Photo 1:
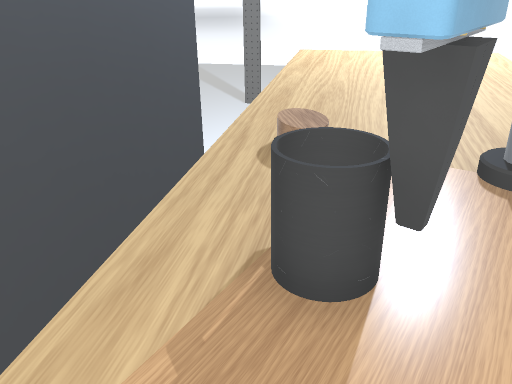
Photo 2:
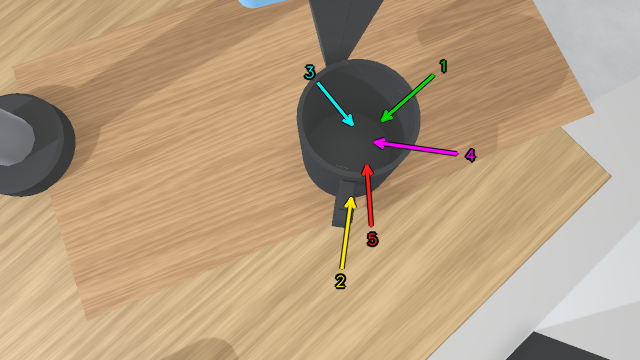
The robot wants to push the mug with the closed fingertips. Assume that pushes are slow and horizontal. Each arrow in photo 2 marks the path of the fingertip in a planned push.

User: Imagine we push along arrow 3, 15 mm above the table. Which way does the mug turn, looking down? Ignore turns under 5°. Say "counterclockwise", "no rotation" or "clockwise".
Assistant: clockwise
